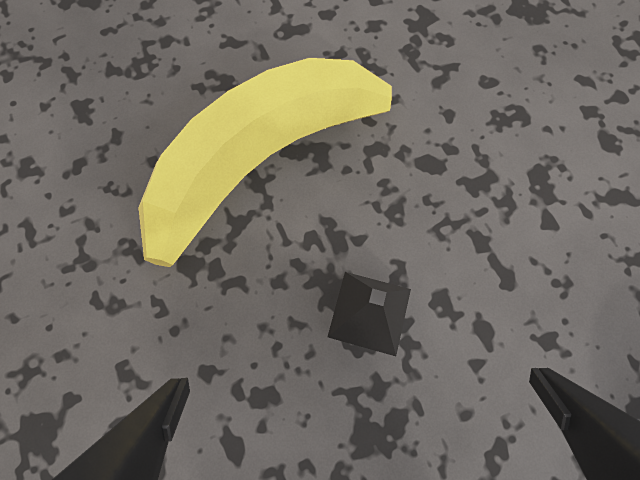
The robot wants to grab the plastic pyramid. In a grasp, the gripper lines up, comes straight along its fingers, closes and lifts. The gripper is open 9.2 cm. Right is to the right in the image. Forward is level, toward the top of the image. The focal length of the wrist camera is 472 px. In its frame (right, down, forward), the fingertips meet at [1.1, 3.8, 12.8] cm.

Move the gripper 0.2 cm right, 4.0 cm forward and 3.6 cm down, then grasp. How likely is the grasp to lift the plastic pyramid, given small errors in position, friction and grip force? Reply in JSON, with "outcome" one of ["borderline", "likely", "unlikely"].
{"outcome": "unlikely"}
